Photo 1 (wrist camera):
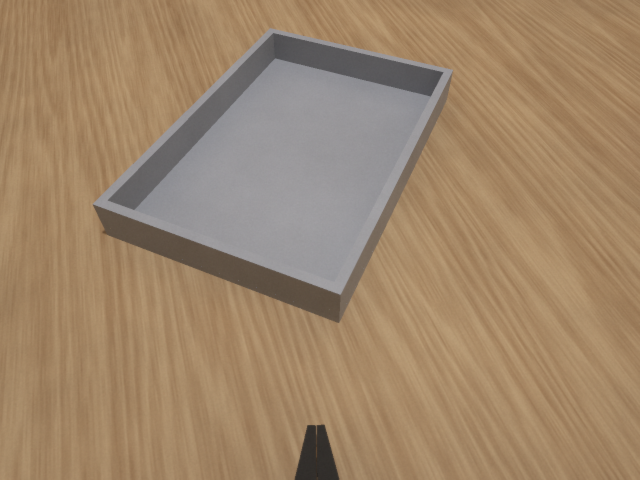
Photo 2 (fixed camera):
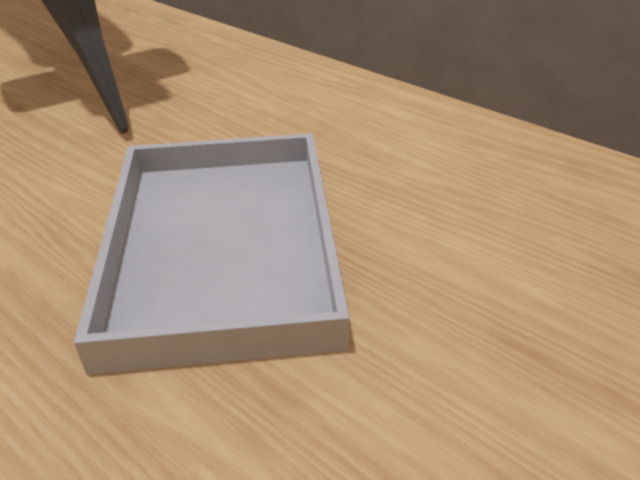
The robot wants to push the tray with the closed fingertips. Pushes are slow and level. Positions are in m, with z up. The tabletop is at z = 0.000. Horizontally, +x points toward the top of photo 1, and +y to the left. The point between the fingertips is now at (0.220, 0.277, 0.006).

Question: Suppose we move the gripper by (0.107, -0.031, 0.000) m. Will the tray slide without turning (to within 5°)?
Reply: Yes

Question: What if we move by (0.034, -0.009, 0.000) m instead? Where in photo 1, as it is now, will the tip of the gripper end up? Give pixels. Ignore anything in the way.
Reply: (343, 338)

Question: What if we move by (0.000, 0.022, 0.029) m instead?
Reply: (228, 397)
